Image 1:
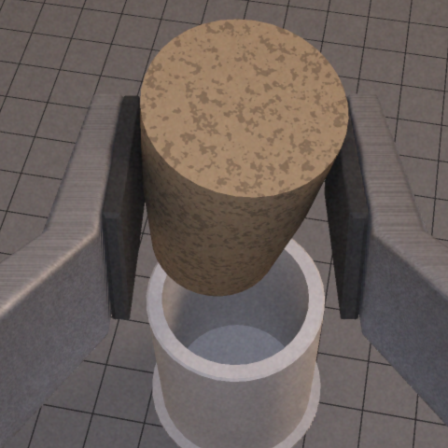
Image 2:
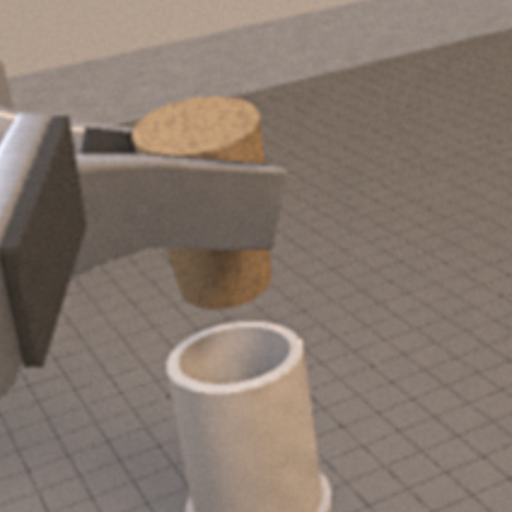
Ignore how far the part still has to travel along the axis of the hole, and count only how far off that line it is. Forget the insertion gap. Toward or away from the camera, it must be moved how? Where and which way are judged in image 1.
Toward the camera
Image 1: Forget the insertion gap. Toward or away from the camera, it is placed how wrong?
Too far away from the camera
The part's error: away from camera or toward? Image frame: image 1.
Away from the camera.
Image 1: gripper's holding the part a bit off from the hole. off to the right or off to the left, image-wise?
to the left
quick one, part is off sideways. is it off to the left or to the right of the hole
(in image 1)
to the left
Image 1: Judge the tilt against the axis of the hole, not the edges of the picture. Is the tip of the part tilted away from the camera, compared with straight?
Yes
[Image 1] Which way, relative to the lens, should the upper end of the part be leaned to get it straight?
Away from the lens
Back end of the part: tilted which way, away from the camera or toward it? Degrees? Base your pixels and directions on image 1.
Toward the camera, 6°
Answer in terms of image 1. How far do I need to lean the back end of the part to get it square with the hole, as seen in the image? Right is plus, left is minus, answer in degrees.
-7°
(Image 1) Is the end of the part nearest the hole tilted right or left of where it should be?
left
